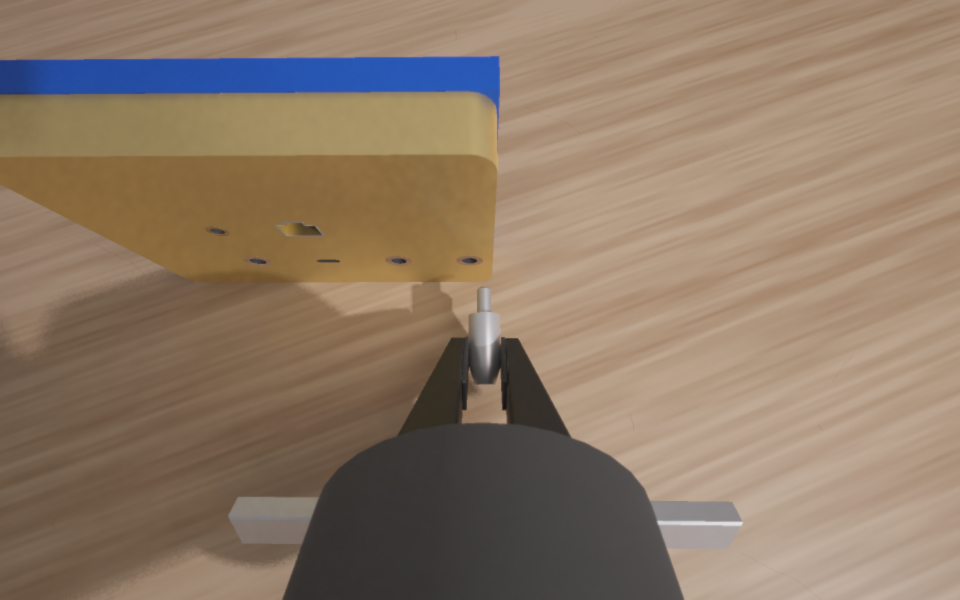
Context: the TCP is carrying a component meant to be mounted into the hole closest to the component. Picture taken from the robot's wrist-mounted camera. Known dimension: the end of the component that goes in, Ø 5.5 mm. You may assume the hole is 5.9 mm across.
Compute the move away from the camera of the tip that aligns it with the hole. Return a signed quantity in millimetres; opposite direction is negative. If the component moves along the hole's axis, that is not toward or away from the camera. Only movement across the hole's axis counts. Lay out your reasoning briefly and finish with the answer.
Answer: Tip at [483, 287], hole at [469, 260]
Gap along the axis ≈ 9.7 mm
Pushed straight in, it lands at [483, 264]
Its miss has a component of 3.8 px farther from the camera
Scale that way ≈ 0.94 px/mm
Offset = 3.8 / 0.94 = 4.0 mm
Final answer: -4.0
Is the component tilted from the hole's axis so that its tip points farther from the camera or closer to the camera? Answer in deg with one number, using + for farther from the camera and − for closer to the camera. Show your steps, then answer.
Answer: If it were straight, the component would be seen about 72° from end-on
It's seen about 75° from end-on
Its rear end leans 75 - 72 = 3° farther from the camera, so its tip points closer to the camera
Final answer: -3
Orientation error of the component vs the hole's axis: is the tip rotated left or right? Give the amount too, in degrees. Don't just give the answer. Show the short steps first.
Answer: Tip at [483, 287]
30 mm back along its center line: [484, 365]
If it were straight, that would be at [484, 364]
The difference has a component of 0.9 px right
At about 2.68 px/mm, that's 0.9 / 2.68 = 0.3 mm
Its rear end leans asin(0.3 / 30) = 1° that way, so its tip points left
Final answer: 1° left
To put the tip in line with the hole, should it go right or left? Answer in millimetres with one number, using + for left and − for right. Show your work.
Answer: Tip at [483, 287], hole at [469, 260]
Gap along the axis ≈ 9.7 mm
Pushed straight in, it lands at [483, 264]
Its miss has a component of 14.1 px right
Scale that way ≈ 2.55 px/mm
Offset = 14.1 / 2.55 = 5.5 mm
Final answer: 5.5
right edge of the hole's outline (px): [477, 260]
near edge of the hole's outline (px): [469, 257]
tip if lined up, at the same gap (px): [469, 284]
